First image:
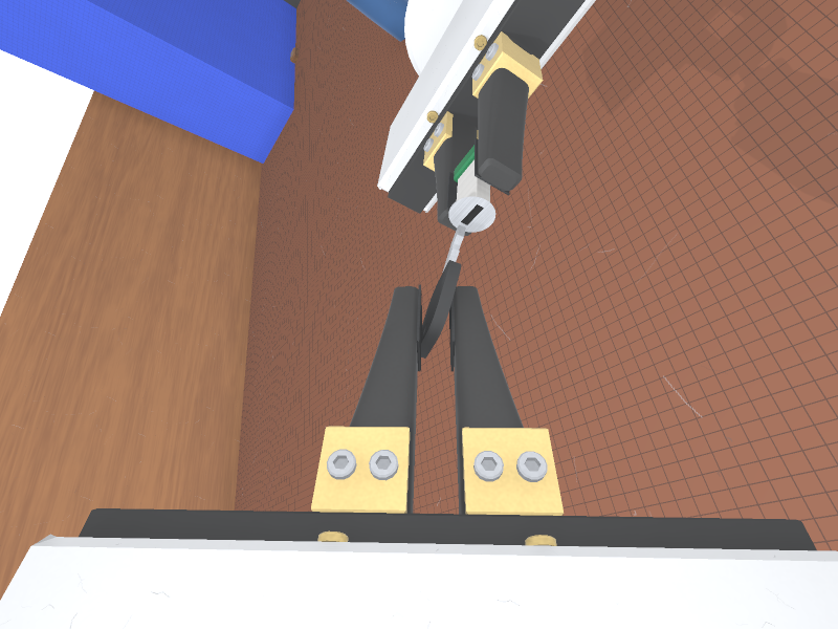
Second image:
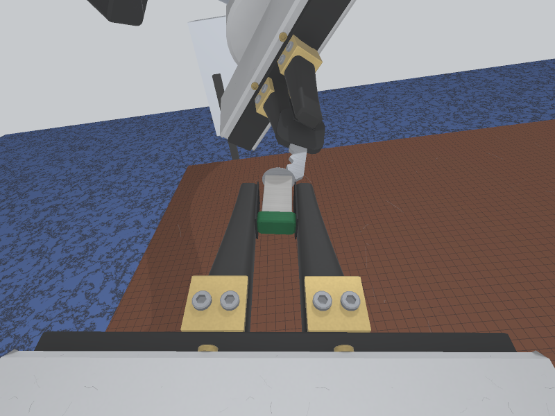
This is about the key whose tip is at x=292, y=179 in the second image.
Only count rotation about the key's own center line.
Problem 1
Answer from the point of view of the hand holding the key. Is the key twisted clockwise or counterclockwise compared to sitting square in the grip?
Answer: clockwise
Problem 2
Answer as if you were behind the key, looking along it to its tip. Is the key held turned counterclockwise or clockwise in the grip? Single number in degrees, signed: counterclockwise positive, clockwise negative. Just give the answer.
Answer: -16
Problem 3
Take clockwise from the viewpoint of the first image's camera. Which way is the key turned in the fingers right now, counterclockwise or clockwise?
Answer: clockwise
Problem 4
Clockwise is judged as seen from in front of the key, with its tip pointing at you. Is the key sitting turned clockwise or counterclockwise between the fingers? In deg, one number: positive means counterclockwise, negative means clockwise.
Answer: +16
